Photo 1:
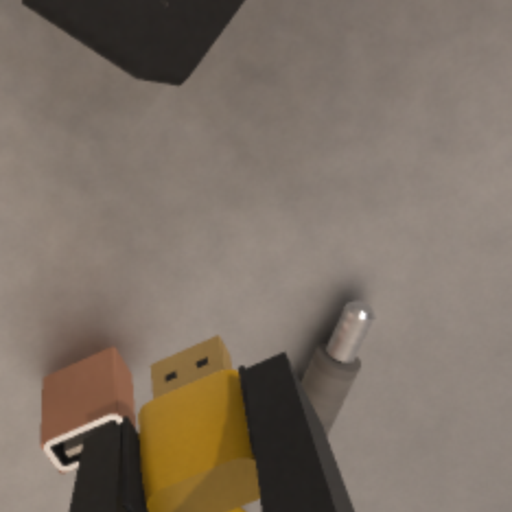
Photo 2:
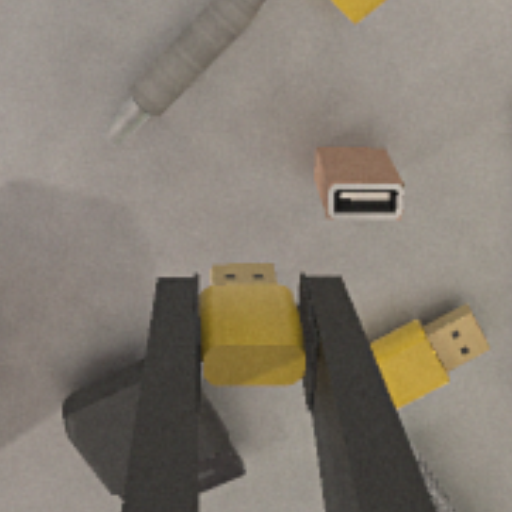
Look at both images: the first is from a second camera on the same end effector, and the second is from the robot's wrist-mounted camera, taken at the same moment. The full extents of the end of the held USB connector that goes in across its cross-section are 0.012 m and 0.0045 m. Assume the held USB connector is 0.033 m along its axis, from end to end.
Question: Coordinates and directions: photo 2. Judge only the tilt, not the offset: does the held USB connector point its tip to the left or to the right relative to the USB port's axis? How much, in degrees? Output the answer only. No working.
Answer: 0 degrees

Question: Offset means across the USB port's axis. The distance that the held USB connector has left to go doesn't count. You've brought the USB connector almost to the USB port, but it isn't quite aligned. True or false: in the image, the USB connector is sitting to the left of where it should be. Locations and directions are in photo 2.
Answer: True

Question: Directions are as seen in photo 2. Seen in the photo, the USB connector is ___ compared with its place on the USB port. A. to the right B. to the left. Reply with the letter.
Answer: B

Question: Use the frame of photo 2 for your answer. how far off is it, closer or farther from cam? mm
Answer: farther, 4.8 mm

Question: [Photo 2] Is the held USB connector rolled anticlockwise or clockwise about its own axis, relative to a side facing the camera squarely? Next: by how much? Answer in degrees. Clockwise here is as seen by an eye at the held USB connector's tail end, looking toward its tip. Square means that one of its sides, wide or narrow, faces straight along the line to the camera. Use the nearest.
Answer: Clockwise, 8 degrees
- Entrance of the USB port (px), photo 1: (88, 443)
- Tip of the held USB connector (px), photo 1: (190, 359)
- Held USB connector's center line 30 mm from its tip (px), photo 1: (206, 481)
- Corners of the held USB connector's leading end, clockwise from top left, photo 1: (149, 364), (218, 333), (230, 355), (162, 384)
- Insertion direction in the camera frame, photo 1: [-0.03, -0.61, 0.80]
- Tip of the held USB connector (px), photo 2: (242, 273)
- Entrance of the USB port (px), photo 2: (365, 201)
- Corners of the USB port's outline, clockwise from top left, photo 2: (334, 188), (398, 189), (396, 214), (332, 213)
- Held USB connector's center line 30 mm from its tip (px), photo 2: (253, 356)
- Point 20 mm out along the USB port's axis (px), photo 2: (384, 246)
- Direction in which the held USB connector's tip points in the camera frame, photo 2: [-0.01, -0.49, 0.87]
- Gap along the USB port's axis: 7.3 mm
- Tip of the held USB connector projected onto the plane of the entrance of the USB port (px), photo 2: (240, 256)
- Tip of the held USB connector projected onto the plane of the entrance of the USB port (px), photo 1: (186, 334)
